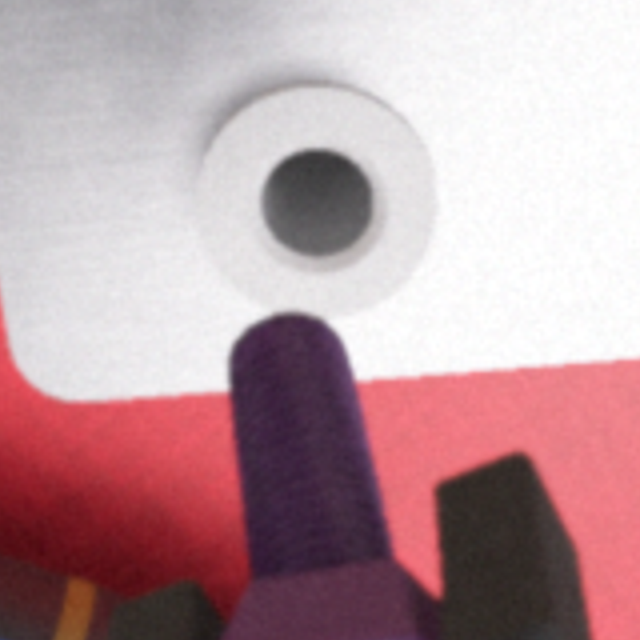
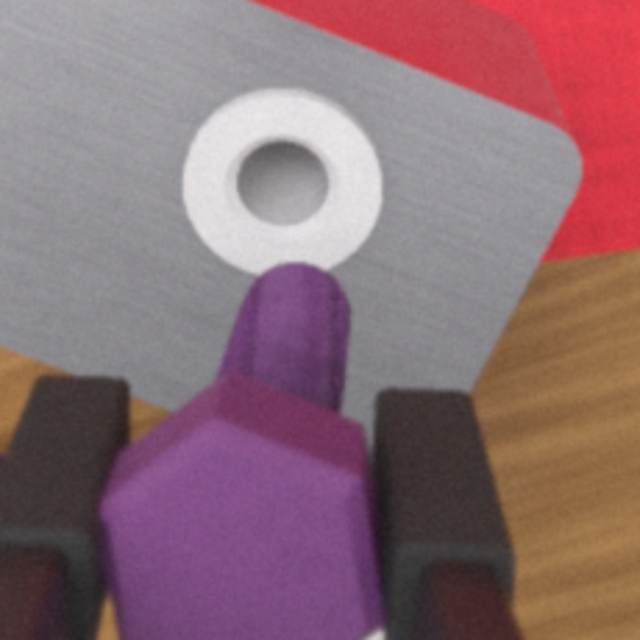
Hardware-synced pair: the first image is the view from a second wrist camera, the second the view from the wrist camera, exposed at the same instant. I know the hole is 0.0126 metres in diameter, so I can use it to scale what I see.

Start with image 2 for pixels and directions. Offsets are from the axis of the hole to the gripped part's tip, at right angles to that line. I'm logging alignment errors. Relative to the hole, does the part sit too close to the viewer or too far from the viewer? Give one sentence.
It sits too close to the viewer.

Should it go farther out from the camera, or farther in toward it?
Farther out from the camera, 1.9 mm.

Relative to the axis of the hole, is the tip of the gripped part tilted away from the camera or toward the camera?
away

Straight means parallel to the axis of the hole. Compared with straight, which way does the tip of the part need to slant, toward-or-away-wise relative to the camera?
Toward the camera

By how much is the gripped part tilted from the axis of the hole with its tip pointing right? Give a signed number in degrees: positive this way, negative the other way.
3

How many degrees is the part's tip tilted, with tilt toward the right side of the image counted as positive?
3°

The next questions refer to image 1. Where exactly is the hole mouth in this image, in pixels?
(317, 207)

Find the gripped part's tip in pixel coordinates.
(287, 362)

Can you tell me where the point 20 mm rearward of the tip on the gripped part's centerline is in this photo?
(309, 489)

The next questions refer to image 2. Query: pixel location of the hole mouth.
(282, 188)

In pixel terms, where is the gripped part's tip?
(296, 312)

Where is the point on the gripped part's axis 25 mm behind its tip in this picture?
(274, 410)

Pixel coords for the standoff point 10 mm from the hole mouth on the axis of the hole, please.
(278, 222)

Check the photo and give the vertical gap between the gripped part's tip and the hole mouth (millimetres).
34.2

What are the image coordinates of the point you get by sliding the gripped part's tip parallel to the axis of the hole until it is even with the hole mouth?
(306, 177)

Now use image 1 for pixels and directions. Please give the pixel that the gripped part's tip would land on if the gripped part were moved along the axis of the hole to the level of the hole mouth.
(297, 233)

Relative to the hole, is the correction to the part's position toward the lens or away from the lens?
Toward the lens

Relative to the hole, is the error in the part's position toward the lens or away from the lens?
Away from the lens
